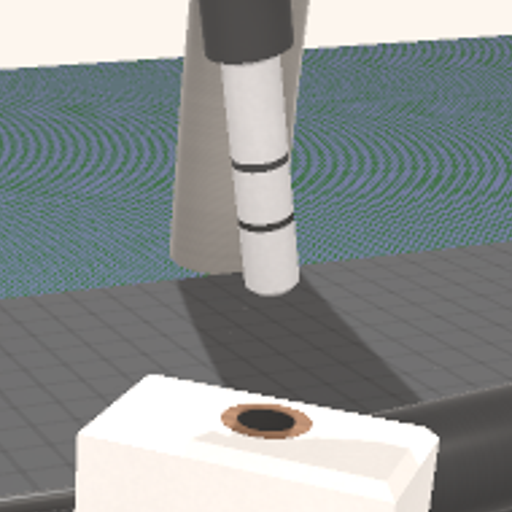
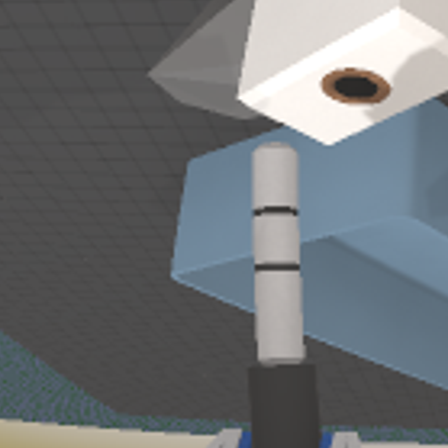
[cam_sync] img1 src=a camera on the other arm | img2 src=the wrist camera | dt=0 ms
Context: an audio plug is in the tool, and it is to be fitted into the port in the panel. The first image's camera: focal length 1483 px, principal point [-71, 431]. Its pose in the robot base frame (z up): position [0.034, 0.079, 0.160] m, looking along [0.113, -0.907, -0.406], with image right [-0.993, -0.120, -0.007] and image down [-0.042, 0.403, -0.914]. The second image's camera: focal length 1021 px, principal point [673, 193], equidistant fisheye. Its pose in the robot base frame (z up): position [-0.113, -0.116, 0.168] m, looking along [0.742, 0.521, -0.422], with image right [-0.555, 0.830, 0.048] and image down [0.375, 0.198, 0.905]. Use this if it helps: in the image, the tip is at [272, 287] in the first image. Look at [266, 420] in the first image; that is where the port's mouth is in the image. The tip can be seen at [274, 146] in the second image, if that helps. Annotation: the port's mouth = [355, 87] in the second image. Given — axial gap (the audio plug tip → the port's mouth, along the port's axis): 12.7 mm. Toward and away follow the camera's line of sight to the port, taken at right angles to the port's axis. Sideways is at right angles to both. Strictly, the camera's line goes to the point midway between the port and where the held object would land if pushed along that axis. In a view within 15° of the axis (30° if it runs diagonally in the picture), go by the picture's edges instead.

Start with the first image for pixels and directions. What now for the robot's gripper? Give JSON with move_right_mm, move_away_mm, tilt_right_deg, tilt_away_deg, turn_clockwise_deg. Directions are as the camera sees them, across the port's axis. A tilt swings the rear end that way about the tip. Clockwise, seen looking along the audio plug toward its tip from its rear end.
{"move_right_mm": 0.7, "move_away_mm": -10.9, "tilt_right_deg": 9, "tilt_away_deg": 11, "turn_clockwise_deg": 0}
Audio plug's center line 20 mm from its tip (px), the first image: [257, 132]
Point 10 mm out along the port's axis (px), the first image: [273, 340]
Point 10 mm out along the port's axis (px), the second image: [349, 147]
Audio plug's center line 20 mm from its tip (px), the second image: [278, 291]
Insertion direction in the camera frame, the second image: [-0.05, -0.91, 0.42]
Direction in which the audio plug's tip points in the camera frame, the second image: [-0.09, -0.98, 0.18]
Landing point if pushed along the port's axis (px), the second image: [286, 67]
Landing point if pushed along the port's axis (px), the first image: [263, 385]
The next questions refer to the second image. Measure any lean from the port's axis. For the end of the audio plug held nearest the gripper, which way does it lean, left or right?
right
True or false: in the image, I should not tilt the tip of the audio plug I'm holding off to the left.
True
